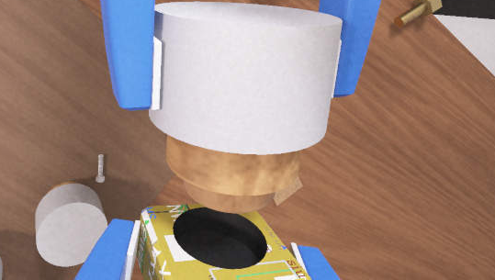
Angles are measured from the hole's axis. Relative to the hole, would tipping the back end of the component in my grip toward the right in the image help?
Yes

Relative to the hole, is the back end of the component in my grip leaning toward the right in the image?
No

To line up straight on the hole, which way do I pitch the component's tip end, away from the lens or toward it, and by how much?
Toward the lens, 3°
